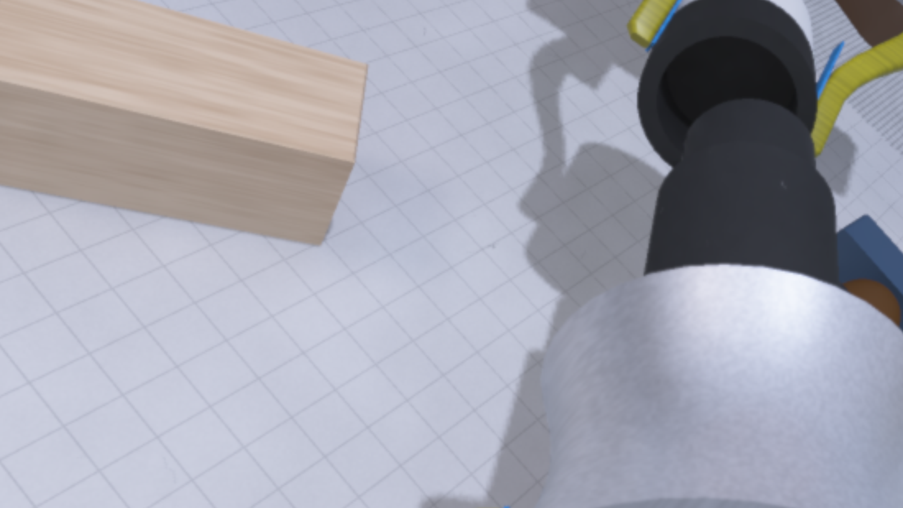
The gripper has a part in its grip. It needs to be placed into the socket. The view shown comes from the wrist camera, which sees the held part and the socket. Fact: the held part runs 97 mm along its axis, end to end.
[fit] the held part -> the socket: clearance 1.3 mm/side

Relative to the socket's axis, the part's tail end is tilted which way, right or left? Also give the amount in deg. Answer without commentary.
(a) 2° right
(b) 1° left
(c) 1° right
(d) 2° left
a
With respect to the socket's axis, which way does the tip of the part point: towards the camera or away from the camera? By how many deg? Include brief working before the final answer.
If it were straight, the part would be seen about 23° from end-on
It's seen about 38° from end-on
Its tail end leans 38 - 23 = 15° away from the camera, so its tip points towards the camera
Answer: towards, 15°
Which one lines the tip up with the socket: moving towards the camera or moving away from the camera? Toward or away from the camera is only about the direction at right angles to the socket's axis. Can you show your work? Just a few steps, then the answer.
Tip at [749, 150], socket at [726, 104]
Gap along the axis ≈ 7.0 mm
Pushed straight in, it lands at [750, 137]
Its miss has a component of 28.9 px away from the camera
Scale that way ≈ 4.58 px/mm
Offset = 28.9 / 4.58 = 6.3 mm
Answer: towards
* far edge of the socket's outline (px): [719, 168]
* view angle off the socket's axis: 20°
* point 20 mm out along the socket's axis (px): [720, 142]
